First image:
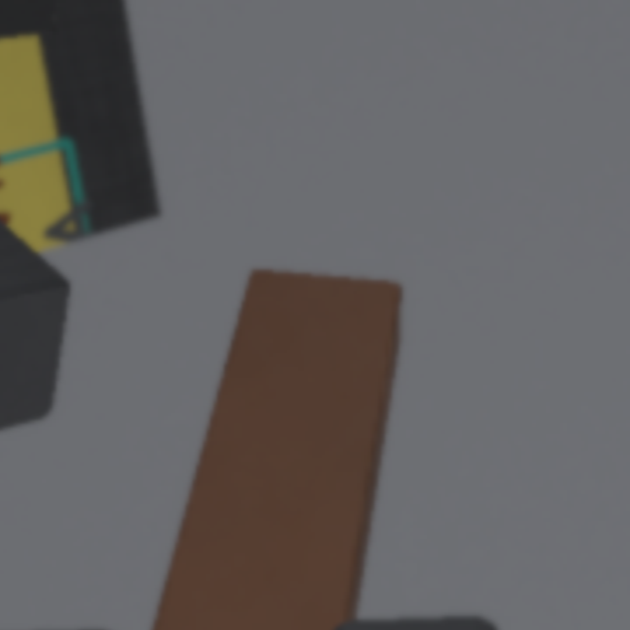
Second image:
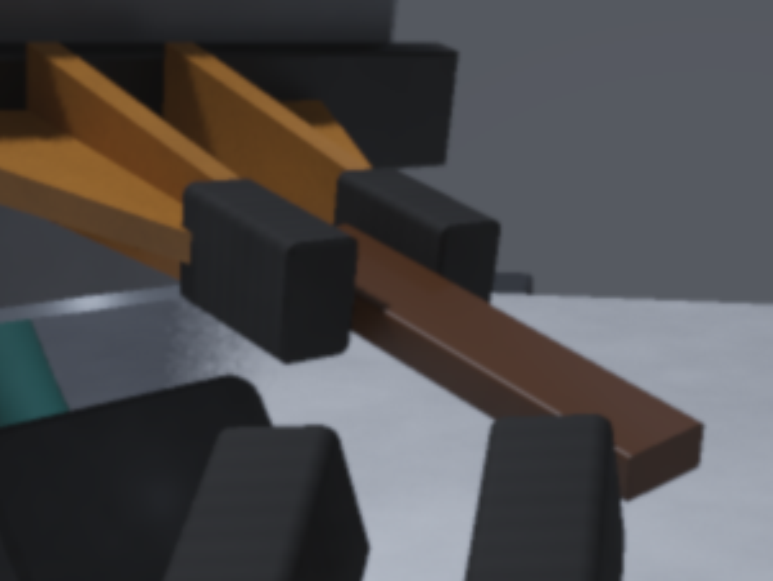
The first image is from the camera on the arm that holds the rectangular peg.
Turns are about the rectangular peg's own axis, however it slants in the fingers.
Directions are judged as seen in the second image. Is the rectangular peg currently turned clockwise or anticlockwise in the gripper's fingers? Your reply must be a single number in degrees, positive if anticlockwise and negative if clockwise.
+9

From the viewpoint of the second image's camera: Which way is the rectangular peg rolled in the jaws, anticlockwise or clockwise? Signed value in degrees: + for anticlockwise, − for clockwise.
+9

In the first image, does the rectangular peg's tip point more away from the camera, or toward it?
Away
